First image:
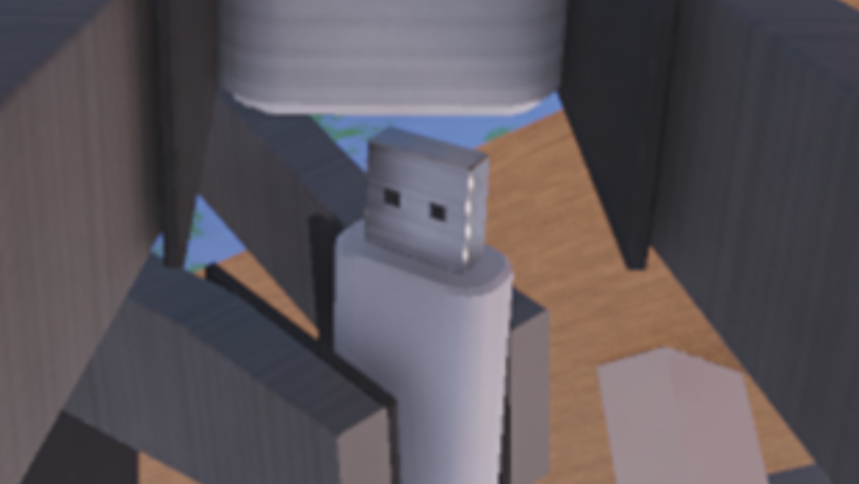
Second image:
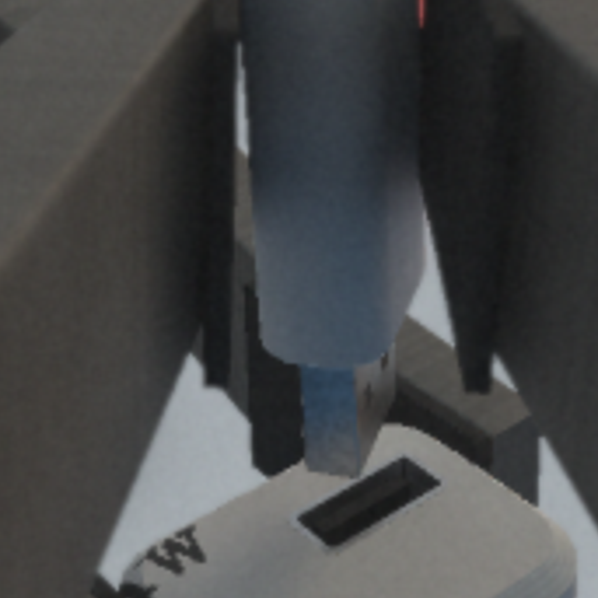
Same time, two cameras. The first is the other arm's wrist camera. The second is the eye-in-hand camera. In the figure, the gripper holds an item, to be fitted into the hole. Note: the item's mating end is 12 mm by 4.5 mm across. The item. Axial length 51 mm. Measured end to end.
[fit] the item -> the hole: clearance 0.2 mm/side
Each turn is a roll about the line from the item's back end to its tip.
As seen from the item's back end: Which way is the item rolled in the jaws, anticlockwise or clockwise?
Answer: clockwise
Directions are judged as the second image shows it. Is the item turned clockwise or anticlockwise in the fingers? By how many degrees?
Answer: 19 deg clockwise
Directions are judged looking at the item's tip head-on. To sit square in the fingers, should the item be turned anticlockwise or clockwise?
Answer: clockwise
